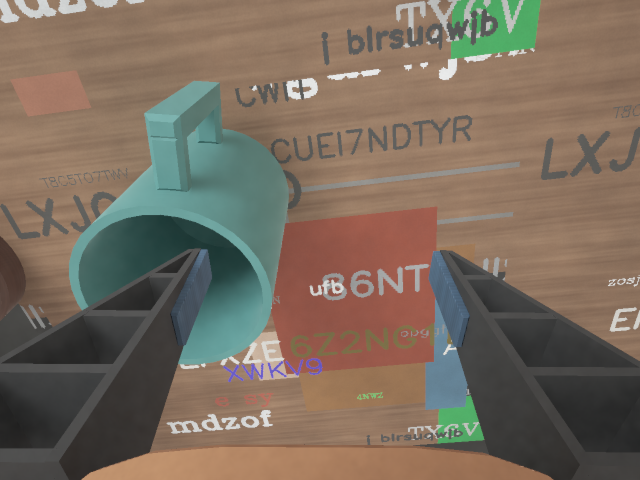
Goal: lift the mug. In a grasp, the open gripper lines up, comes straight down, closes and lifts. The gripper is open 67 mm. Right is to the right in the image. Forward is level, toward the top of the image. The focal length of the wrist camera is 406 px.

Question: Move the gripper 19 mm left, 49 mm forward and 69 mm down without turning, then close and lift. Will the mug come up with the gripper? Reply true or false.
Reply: false

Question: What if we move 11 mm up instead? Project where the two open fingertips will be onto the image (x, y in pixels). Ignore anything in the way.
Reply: (201, 284) and (439, 286)

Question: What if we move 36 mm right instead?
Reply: (328, 263) and (548, 264)

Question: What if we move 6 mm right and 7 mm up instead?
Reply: (223, 276) and (454, 278)

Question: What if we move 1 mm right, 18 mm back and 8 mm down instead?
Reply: (225, 294) and (419, 295)

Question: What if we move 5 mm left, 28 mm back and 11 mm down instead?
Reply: (215, 309) and (399, 310)

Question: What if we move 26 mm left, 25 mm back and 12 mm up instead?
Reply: (128, 351) and (344, 352)

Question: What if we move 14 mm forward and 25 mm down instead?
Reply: (220, 188) and (418, 189)

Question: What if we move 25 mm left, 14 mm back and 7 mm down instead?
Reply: (146, 286) and (344, 287)
